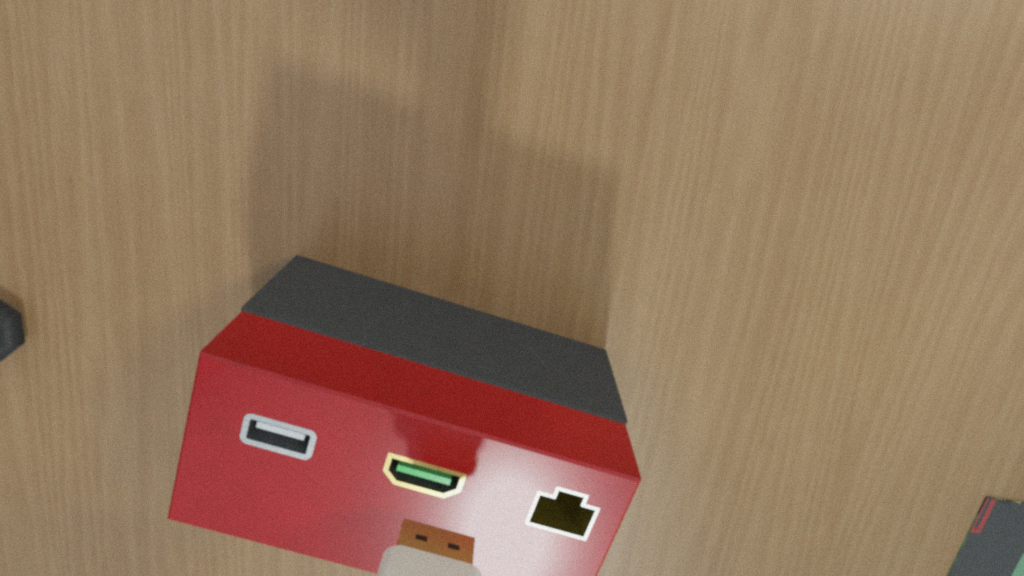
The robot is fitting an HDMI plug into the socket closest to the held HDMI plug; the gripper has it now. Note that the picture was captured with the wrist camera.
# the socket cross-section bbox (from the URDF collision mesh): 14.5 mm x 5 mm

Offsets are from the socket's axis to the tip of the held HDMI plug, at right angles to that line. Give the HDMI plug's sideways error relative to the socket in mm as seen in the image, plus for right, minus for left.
+4.7 mm
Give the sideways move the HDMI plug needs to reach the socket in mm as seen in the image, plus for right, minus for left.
-4.7 mm
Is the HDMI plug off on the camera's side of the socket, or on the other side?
the other side
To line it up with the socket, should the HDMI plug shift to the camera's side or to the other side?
the camera's side
